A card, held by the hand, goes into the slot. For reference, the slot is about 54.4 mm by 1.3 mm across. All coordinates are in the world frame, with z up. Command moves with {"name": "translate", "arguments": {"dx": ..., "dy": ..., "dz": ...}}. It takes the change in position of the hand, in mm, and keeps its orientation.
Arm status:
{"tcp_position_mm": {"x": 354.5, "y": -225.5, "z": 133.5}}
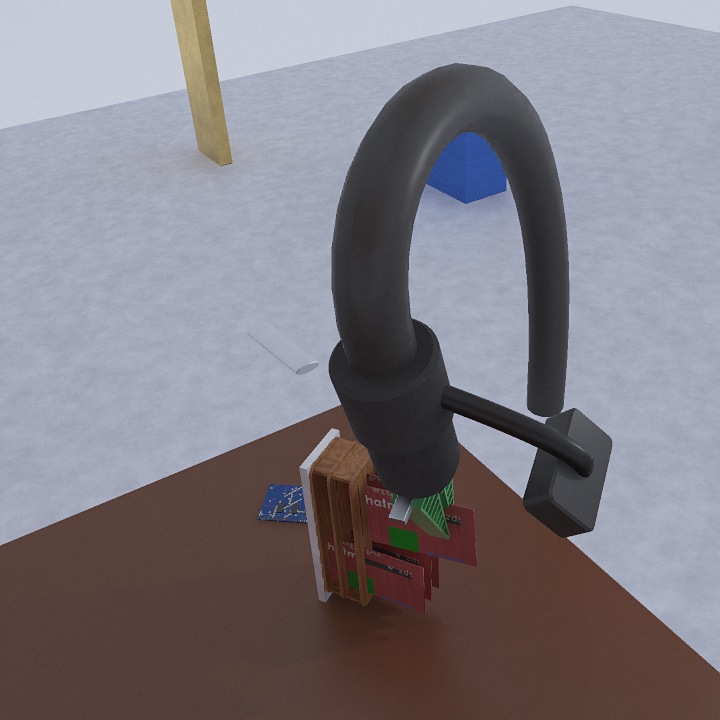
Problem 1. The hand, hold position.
{"name": "translate", "arguments": {"dx": 0.0, "dy": 0.0, "dz": 0.0}}
